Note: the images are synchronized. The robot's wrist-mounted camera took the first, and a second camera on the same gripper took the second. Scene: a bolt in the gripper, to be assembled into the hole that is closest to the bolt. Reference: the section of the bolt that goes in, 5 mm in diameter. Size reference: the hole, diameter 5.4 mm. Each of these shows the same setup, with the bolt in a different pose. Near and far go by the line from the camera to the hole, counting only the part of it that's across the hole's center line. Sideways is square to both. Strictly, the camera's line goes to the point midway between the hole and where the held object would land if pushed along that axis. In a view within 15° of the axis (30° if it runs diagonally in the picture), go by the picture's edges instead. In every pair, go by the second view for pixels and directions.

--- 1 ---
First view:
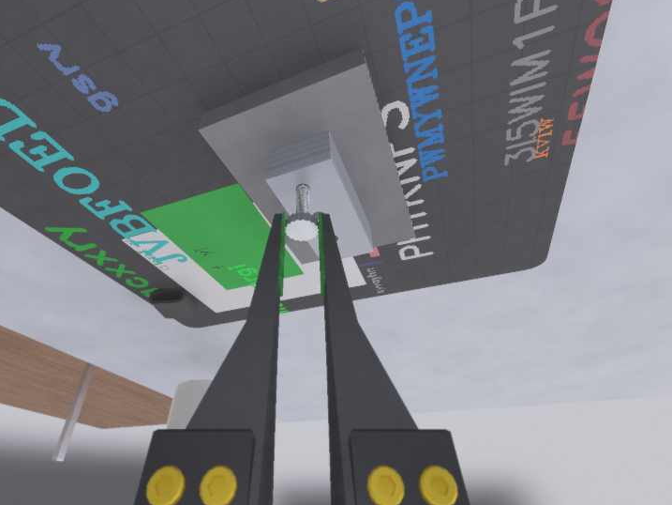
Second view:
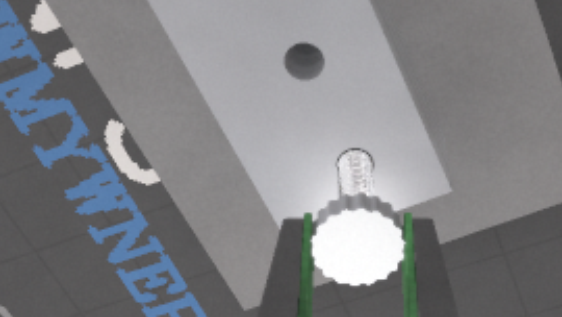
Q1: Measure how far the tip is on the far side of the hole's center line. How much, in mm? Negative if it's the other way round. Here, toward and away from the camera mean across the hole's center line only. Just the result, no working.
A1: -0.2
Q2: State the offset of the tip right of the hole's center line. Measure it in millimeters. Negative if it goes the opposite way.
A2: 0.0
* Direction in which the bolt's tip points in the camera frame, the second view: [-0.02, -0.62, 0.78]

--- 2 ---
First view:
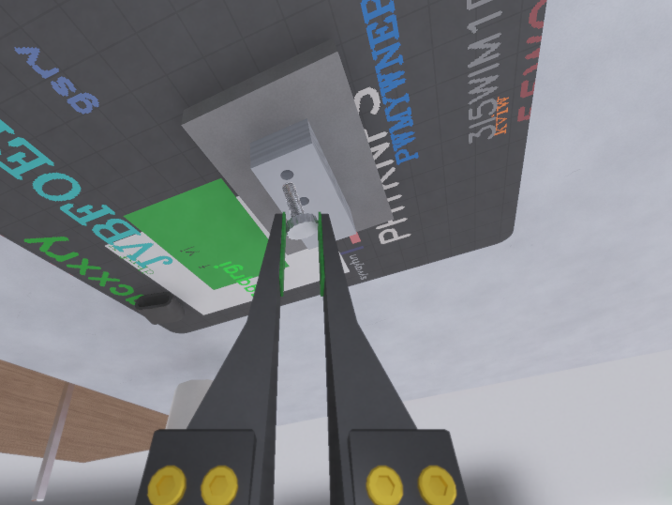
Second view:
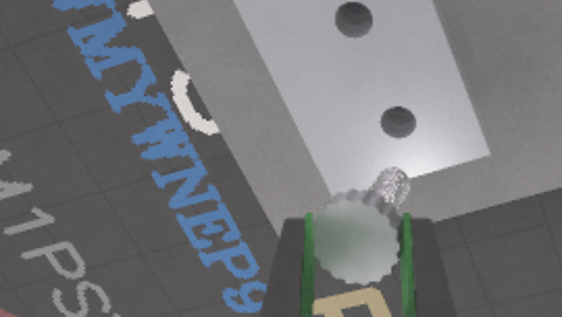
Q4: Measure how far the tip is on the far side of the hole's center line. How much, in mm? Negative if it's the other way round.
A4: +3.7
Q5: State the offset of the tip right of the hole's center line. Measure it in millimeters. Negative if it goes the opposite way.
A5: +0.7
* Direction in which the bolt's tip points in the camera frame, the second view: [0.28, -0.47, 0.84]

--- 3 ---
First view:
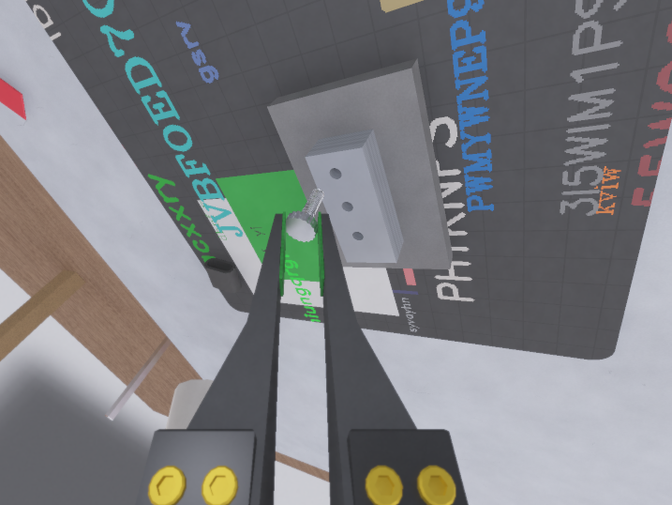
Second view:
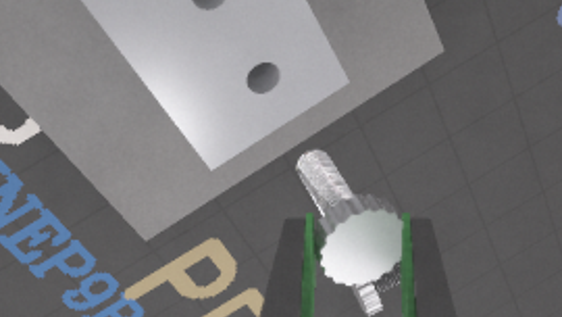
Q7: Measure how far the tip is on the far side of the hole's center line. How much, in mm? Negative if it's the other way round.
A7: +2.7
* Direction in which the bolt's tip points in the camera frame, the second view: [-0.36, -0.62, 0.70]

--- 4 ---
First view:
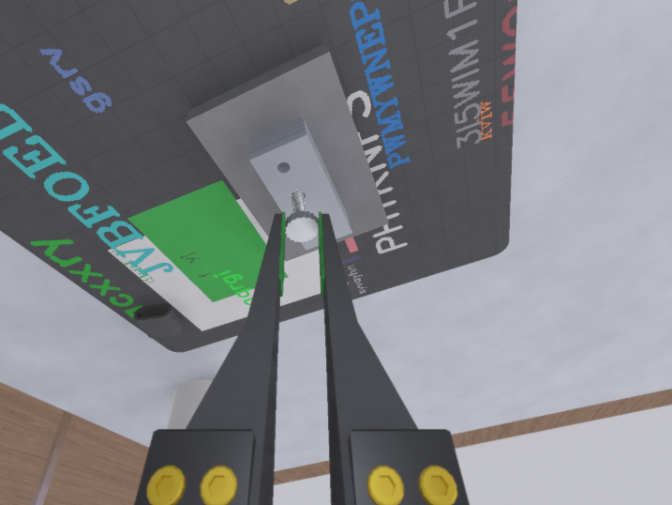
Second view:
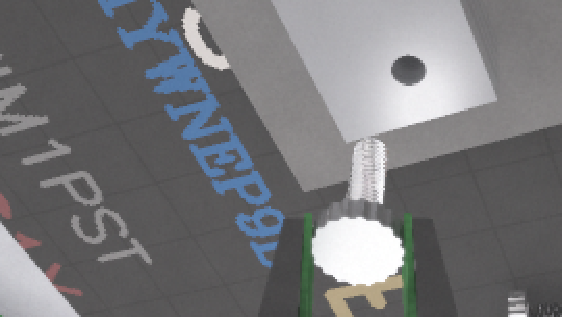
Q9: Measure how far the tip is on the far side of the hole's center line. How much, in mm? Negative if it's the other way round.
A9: +0.5
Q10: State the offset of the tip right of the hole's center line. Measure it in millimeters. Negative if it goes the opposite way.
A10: -3.9
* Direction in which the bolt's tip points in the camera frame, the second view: [0.10, -0.72, 0.68]

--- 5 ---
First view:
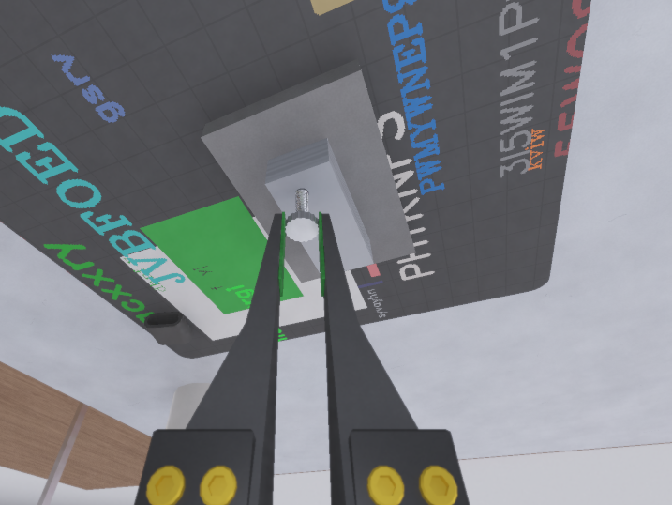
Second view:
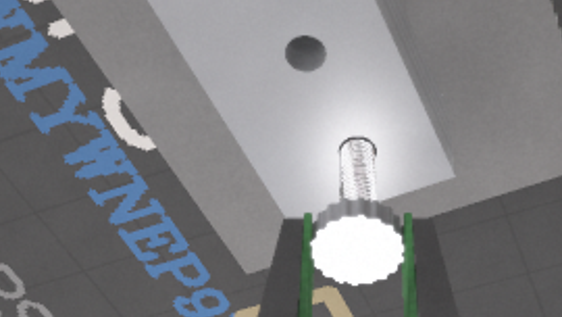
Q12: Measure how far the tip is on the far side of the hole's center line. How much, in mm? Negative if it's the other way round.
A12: 0.0
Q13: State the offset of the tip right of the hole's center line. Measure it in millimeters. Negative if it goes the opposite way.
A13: 0.0
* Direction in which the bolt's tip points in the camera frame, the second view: [0.00, -0.71, 0.70]

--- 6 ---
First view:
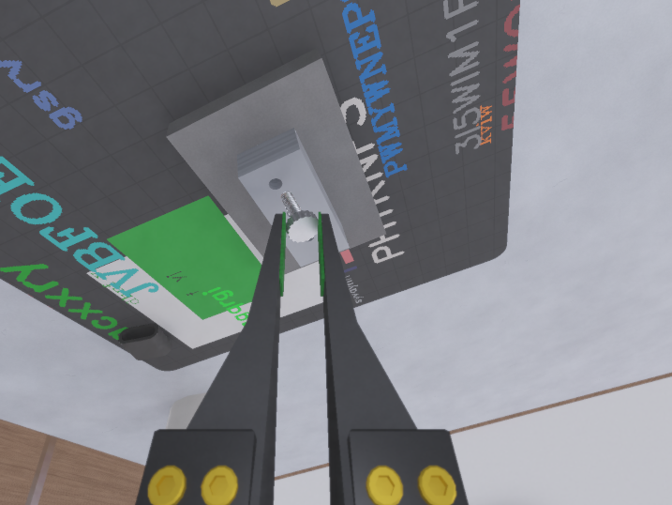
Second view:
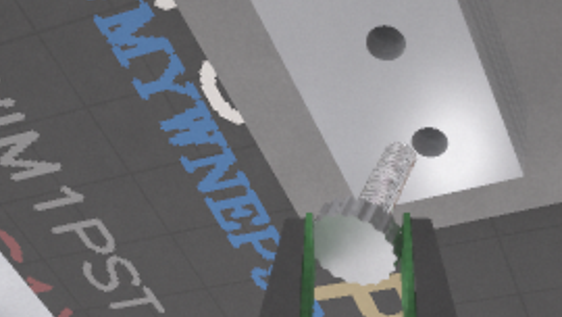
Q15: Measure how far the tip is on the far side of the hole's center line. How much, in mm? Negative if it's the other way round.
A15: -1.4
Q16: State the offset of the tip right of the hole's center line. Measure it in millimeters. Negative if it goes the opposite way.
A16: -3.7
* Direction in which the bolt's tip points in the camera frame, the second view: [0.33, -0.68, 0.65]
